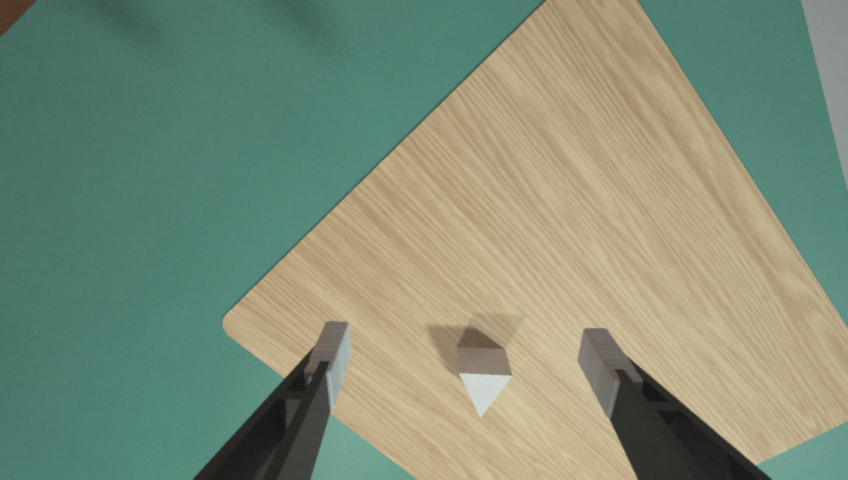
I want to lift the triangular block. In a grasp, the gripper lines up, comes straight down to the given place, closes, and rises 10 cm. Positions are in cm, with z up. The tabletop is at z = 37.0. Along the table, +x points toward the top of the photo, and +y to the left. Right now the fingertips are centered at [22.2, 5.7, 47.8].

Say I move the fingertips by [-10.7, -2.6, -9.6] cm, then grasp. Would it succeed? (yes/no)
yes

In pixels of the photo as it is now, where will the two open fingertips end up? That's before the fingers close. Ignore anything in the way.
[434, 387] and [541, 390]
